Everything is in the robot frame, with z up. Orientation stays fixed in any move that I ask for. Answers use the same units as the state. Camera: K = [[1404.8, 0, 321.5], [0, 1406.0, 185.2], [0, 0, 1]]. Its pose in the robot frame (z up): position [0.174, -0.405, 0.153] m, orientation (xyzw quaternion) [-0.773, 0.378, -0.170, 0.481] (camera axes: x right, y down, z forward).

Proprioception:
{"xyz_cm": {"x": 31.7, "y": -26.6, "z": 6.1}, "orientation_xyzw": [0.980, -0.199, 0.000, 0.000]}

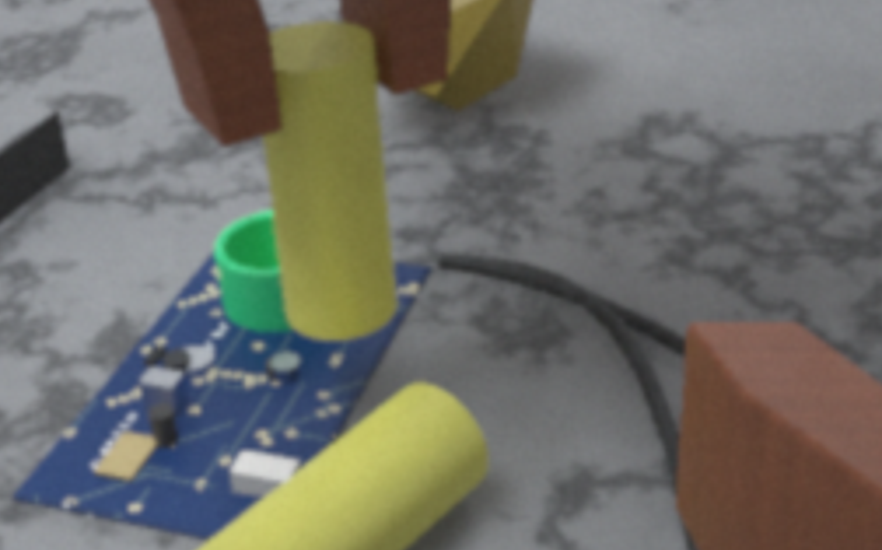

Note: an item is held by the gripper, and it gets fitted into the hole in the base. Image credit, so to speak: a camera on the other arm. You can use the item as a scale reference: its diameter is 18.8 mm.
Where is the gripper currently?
{"x": 31.7, "y": -26.6, "z": 6.1}
